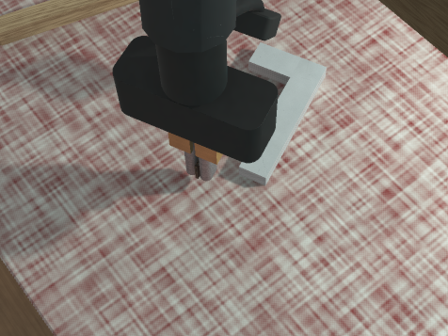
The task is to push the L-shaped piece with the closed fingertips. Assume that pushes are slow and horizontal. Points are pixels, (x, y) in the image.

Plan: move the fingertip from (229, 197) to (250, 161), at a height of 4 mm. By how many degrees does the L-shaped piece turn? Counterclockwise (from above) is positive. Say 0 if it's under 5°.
0
